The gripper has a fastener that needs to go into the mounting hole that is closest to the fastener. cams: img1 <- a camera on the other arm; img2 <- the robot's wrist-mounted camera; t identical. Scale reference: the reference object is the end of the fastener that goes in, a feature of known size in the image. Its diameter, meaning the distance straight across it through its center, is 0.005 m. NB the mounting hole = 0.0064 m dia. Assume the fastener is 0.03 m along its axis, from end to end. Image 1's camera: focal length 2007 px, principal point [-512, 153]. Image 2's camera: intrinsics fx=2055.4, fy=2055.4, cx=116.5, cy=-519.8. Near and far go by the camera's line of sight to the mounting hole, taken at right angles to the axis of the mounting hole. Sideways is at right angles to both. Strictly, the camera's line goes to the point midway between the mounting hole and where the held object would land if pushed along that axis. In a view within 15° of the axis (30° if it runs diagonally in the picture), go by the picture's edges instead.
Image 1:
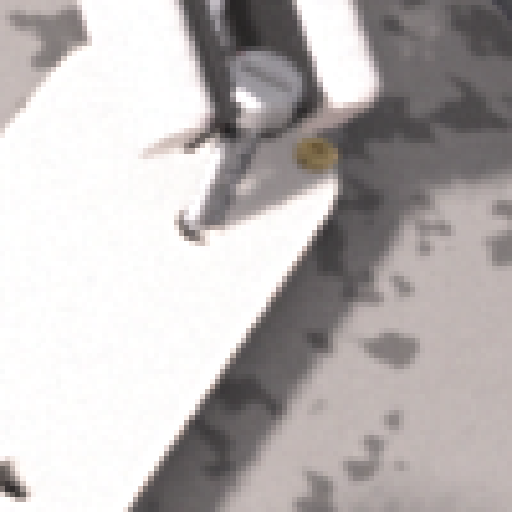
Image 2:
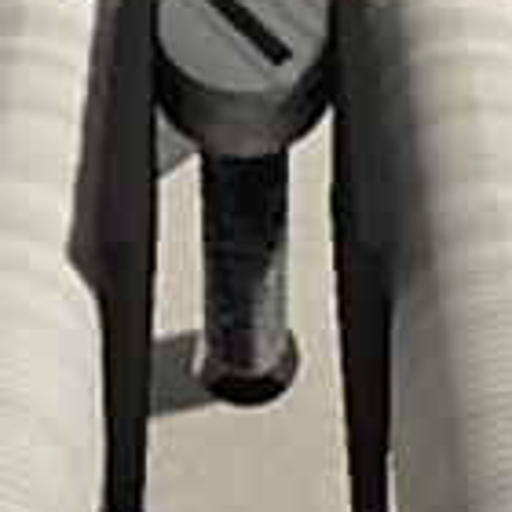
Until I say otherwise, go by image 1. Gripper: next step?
It's lined up and straight, so guide it straight in.
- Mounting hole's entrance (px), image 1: [199, 225]
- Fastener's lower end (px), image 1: [202, 217]
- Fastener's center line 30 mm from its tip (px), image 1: [265, 79]
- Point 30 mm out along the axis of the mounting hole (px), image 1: [260, 89]
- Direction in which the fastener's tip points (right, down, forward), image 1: [0.03, 0.60, 0.80]
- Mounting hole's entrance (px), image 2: [246, 356]
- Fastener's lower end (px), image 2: [245, 339]
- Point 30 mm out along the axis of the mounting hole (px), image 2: [243, 47]
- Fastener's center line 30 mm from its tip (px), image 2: [242, 24]
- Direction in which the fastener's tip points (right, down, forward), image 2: [0.04, 0.79, 0.62]
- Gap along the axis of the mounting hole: 1.9 mm
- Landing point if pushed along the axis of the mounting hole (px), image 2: [246, 356]
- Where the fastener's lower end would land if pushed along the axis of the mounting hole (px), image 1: [199, 225]
